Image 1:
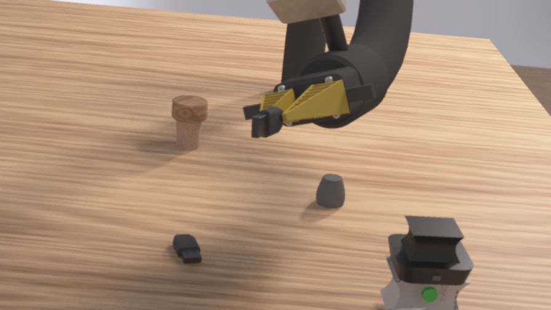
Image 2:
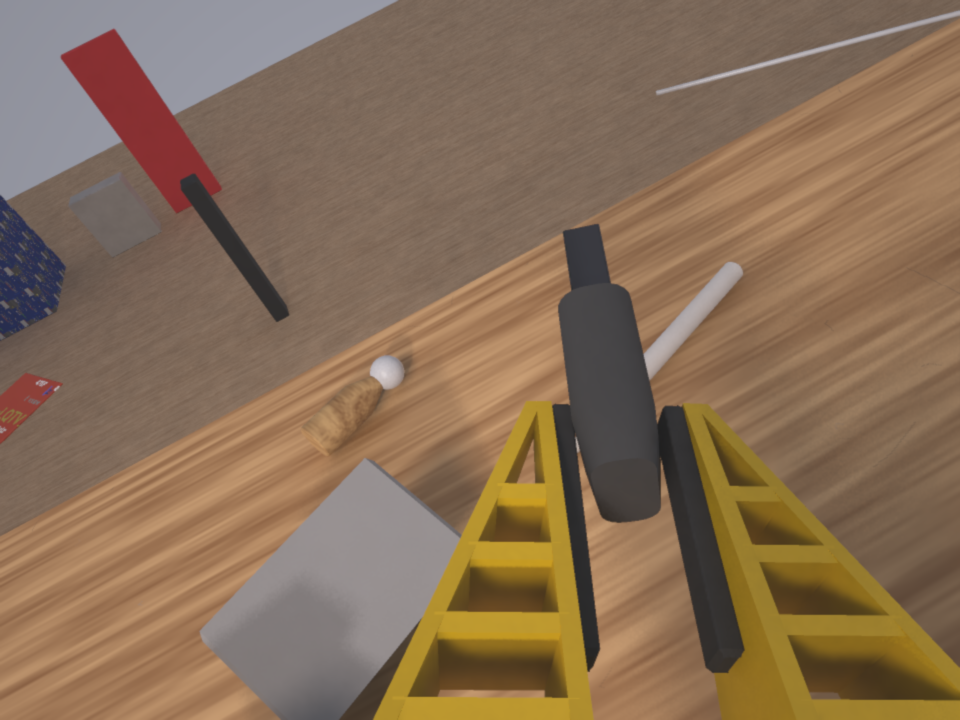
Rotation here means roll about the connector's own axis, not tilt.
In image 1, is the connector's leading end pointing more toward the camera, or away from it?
toward
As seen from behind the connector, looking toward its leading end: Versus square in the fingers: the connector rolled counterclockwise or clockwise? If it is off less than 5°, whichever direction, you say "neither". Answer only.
counterclockwise
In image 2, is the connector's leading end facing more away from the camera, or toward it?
away
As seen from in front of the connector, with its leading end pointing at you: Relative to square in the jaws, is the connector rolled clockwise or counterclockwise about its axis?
clockwise
